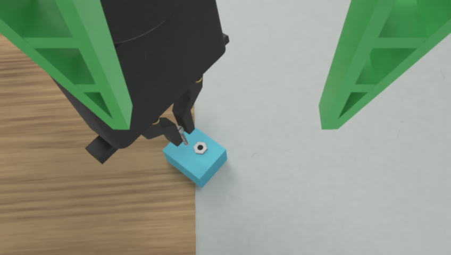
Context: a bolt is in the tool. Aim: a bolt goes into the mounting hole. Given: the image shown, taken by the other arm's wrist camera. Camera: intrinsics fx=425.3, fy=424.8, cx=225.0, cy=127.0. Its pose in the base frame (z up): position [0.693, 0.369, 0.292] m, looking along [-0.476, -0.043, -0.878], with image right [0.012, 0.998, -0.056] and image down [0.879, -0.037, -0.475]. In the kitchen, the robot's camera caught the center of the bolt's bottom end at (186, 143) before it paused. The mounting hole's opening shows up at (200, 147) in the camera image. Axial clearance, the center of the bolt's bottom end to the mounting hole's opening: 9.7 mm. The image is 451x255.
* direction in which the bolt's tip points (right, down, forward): [0.10, 0.41, 0.91]
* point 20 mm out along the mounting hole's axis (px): (197, 134)
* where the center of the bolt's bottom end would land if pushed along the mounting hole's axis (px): (188, 149)
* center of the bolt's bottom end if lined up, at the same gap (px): (198, 141)
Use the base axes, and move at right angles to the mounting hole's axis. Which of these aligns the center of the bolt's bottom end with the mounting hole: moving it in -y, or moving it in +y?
+y
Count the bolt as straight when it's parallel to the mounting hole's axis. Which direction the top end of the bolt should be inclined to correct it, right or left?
It should be inclined to the right.
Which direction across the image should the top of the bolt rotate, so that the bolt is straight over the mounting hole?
Right
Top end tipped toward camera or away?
toward
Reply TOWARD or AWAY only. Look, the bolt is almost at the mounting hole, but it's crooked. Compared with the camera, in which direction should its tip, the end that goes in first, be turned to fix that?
TOWARD
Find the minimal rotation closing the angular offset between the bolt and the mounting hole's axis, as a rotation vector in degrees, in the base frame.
[-3, -4, 0]
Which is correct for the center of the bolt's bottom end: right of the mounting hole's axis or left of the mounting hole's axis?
left
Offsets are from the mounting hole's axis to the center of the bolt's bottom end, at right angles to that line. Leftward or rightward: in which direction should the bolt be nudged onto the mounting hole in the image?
Rightward
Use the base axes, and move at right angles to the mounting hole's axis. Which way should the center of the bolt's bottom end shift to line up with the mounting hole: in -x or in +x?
-x
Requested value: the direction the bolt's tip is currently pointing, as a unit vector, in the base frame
[-0.07, 0.05, -1.00]
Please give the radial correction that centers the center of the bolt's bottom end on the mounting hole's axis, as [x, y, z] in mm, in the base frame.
[-1.6, 8.5, 0.0]
